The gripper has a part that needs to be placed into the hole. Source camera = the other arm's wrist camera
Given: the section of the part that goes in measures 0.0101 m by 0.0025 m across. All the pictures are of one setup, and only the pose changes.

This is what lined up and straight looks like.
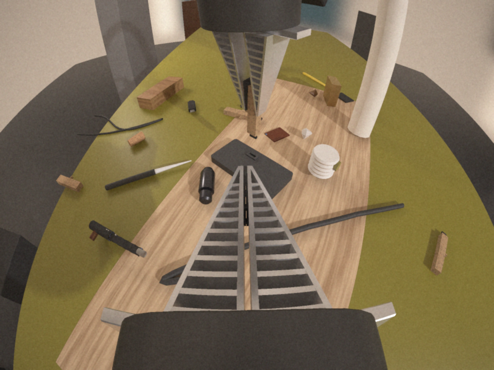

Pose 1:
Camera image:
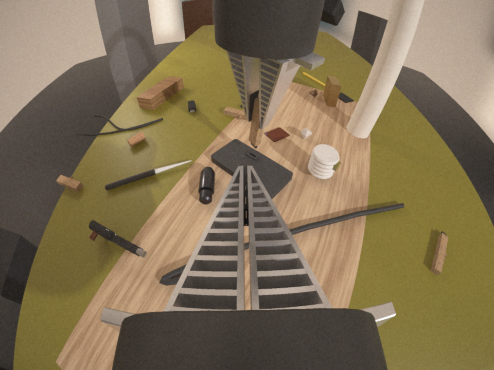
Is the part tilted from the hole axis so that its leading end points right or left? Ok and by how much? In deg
Left, 5 deg
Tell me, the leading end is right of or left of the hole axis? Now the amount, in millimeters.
Right, 1 mm
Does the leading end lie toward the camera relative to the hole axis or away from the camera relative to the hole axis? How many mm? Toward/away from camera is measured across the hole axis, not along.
Away, 1 mm
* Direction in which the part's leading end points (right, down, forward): [-0.10, 0.58, 0.81]

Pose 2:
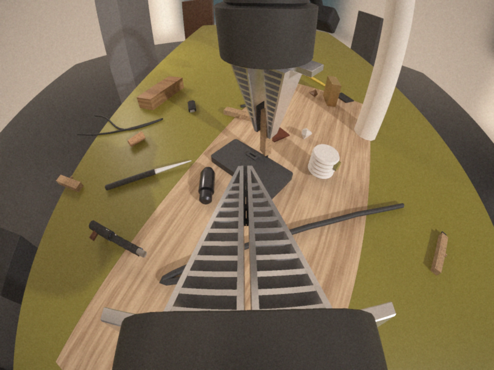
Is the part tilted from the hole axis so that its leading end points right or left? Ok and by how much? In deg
Right, 3 deg
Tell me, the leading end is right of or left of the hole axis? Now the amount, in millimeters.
Right, 17 mm
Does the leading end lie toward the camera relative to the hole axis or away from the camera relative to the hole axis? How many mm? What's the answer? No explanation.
0 mm
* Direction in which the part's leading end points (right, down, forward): [0.03, 0.63, 0.77]

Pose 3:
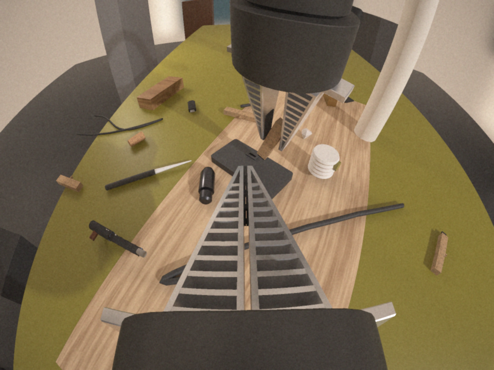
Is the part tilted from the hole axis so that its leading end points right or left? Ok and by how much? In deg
Left, 15 deg
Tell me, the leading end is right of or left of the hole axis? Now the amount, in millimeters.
Right, 11 mm
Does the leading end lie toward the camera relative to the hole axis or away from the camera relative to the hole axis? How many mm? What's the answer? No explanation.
Toward, 12 mm
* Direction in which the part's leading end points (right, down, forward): [-0.26, 0.39, 0.88]

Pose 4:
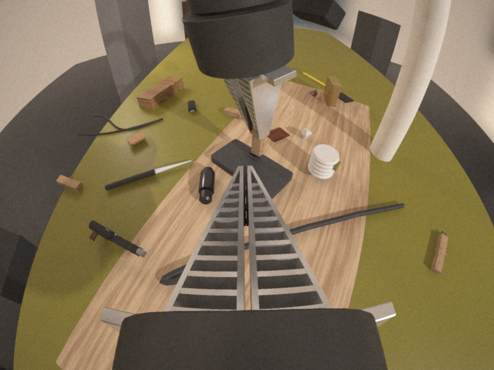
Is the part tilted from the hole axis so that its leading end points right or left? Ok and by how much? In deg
Left, 1 deg
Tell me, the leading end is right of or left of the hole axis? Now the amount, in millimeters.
Right, 6 mm
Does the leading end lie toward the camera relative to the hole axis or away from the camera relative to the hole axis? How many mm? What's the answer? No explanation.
Toward, 4 mm
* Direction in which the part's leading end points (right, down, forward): [-0.03, 0.65, 0.76]

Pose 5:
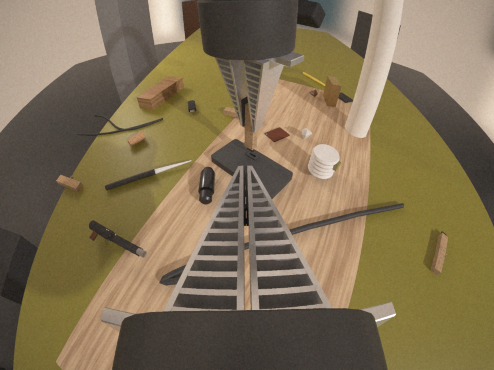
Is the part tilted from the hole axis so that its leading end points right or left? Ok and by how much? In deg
0 deg
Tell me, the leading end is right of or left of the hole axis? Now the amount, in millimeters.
Left, 3 mm
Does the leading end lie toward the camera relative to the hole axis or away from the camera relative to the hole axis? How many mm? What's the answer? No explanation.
Away, 4 mm
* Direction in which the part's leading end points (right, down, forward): [-0.02, 0.63, 0.78]

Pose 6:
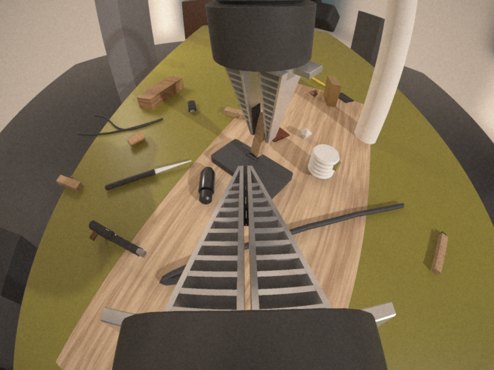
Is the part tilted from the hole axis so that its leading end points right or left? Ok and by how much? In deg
Left, 8 deg
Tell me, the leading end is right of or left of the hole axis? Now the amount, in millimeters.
Right, 4 mm
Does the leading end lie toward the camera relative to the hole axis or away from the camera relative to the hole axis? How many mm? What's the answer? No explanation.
Toward, 5 mm
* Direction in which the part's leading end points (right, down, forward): [-0.15, 0.54, 0.83]

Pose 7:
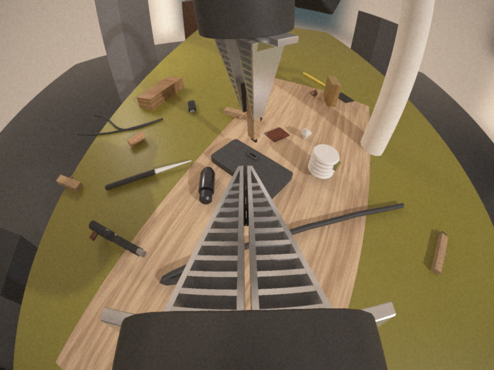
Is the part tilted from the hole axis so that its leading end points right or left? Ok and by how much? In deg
Right, 3 deg
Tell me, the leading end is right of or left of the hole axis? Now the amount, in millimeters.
Right, 1 mm
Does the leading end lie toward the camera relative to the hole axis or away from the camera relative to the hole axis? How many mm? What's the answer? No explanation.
Away, 1 mm
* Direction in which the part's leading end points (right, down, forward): [0.04, 0.67, 0.74]
